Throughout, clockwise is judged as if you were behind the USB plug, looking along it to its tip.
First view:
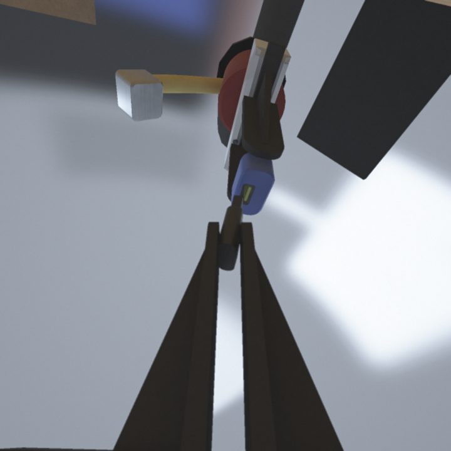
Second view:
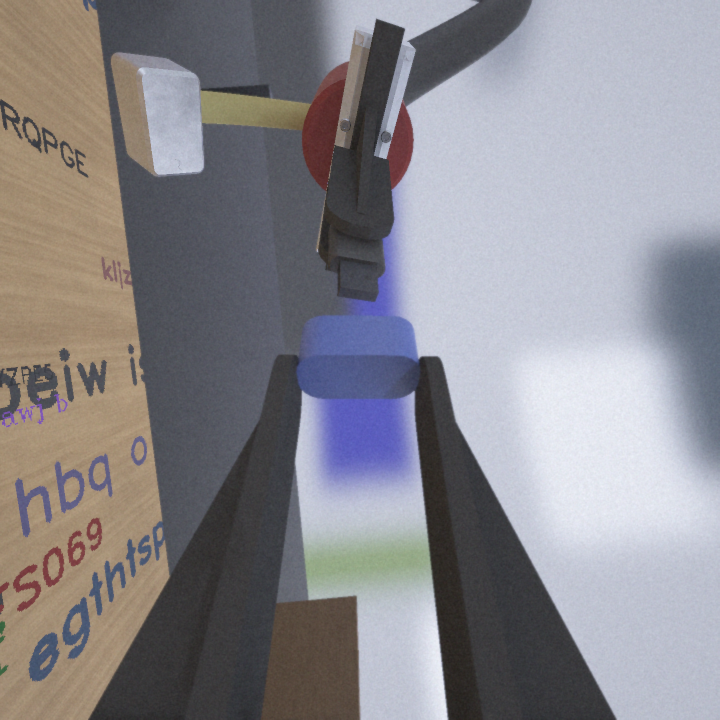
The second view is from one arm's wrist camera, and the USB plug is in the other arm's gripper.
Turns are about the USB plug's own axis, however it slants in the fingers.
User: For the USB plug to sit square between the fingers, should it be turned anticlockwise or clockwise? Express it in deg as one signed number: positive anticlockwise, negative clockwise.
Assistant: 0.3
